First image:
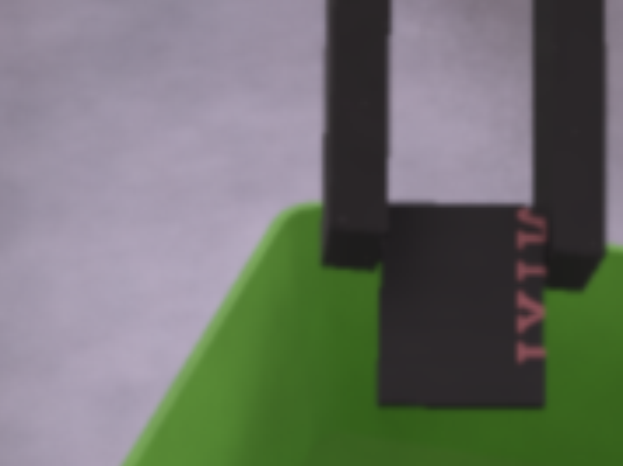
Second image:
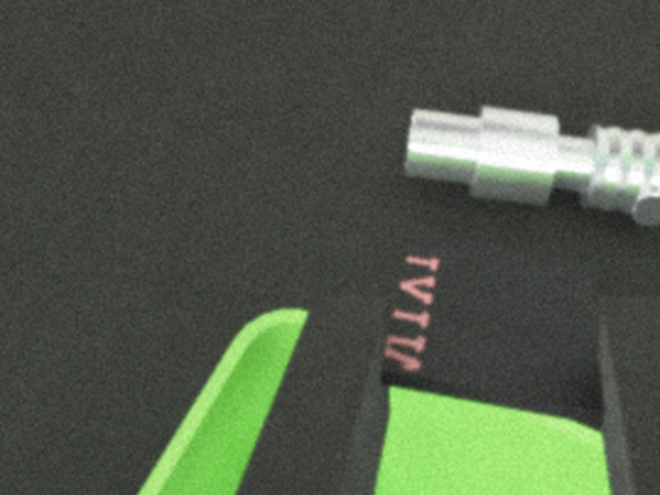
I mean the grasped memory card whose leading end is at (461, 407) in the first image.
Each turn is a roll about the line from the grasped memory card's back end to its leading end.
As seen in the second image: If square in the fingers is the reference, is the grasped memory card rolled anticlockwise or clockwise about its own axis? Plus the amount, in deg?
Clockwise, 12°
